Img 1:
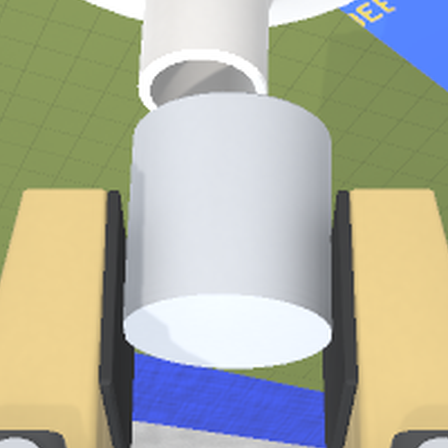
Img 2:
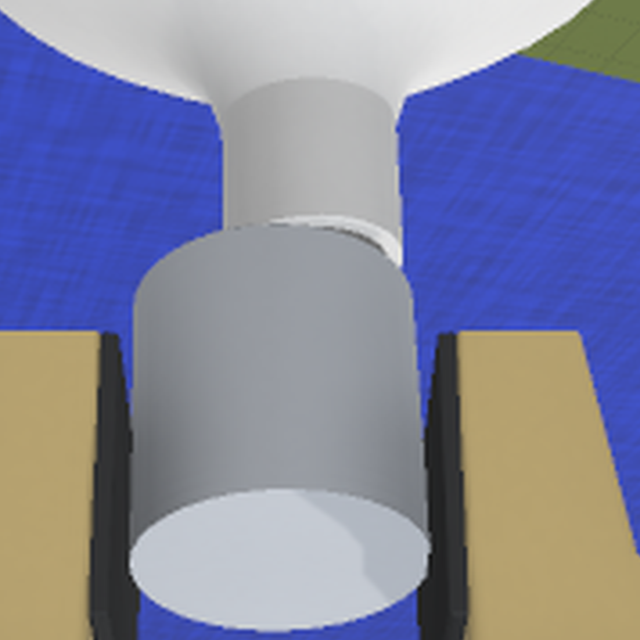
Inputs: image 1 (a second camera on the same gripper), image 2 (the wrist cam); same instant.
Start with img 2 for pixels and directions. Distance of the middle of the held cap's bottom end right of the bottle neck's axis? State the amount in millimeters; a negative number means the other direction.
-3

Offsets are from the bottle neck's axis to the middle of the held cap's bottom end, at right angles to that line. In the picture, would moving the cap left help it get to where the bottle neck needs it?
No

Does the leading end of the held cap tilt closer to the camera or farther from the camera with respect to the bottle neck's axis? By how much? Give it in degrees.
7.3 degrees farther

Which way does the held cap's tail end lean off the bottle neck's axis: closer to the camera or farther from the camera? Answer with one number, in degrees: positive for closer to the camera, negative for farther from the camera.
7.3

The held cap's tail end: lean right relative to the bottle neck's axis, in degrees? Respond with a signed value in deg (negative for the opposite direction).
0.2

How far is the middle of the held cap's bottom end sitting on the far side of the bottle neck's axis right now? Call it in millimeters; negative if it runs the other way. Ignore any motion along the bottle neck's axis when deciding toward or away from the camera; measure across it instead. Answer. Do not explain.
-2
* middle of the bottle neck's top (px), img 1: (202, 93)
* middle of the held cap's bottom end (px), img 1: (232, 139)
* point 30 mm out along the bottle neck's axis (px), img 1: (188, 416)
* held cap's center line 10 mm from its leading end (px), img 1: (229, 247)
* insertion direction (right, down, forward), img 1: [0.03, -0.86, 0.52]
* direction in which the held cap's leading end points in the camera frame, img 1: [0.03, -0.91, 0.40]
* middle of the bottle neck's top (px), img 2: (313, 263)
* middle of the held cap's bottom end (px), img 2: (273, 305)
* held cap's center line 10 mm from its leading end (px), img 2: (277, 448)
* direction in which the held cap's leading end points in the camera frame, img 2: [-0.03, -0.85, 0.52]
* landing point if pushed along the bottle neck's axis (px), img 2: (271, 251)
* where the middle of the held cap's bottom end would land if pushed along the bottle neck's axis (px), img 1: (233, 105)

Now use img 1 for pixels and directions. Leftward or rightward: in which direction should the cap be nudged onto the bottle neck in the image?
Leftward

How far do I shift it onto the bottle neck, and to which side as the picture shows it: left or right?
3 mm to the left
